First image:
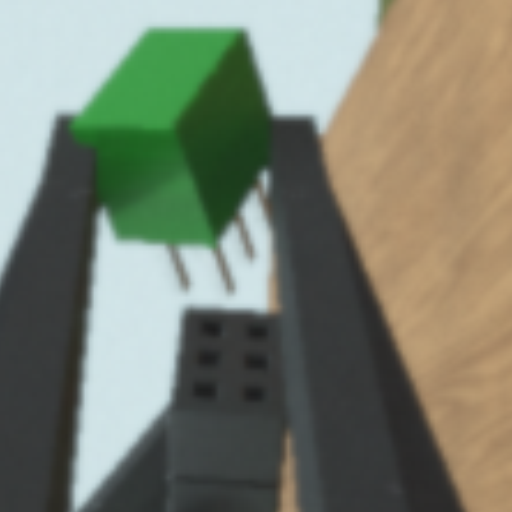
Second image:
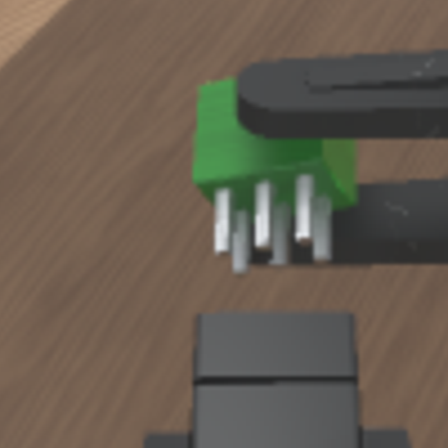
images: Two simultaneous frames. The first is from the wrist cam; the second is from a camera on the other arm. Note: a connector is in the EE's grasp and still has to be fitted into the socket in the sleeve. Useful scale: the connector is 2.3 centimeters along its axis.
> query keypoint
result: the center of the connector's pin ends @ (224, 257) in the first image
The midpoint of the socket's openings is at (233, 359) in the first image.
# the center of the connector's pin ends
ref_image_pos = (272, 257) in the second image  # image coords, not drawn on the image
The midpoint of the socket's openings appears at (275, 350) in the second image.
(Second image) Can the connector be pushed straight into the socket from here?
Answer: No. Tilt the connector's tail end 2° left and 18° farther from the camera, pivoting on its leading end. Twist it 21° counterclockwise, as seen from its tail end. Move the connector 1.6 mm farther from the camera. Then slide it straight in.
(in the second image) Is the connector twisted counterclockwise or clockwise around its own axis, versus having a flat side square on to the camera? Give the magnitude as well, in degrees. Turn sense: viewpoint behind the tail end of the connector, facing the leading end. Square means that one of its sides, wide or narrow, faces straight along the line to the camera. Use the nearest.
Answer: clockwise, 23°
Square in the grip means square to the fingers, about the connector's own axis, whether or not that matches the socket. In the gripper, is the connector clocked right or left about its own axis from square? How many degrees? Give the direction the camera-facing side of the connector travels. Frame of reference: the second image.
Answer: left, 26°
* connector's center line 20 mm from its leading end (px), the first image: (167, 96)
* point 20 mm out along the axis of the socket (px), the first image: (243, 204)
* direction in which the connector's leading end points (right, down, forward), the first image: [0.26, 0.82, 0.51]
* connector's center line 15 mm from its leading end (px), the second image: (276, 147)
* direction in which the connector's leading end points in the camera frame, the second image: [-0.02, 0.93, -0.37]
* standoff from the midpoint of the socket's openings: 13.2 mm
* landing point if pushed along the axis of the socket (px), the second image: (273, 340)
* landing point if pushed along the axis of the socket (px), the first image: (219, 357)
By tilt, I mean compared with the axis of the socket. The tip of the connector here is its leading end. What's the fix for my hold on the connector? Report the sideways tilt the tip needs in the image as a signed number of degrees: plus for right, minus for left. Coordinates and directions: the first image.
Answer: -18°
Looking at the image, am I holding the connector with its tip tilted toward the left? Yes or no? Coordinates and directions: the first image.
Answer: No
